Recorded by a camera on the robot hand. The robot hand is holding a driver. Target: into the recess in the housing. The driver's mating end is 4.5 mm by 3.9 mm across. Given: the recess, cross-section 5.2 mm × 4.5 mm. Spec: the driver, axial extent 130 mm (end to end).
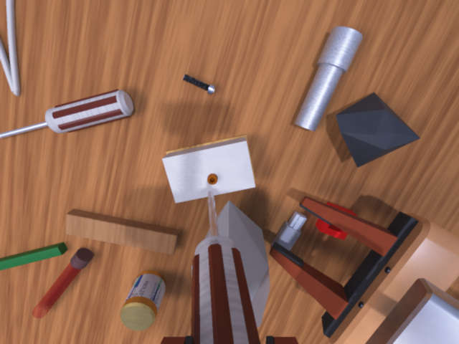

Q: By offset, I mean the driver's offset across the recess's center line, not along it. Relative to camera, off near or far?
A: Near
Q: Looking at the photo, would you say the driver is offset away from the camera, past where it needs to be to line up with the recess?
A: No
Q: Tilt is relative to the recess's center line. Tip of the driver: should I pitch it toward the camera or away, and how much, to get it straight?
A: Away, 6°
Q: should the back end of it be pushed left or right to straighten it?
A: left
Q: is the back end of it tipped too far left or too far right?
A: right
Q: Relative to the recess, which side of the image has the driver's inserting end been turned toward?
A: Left
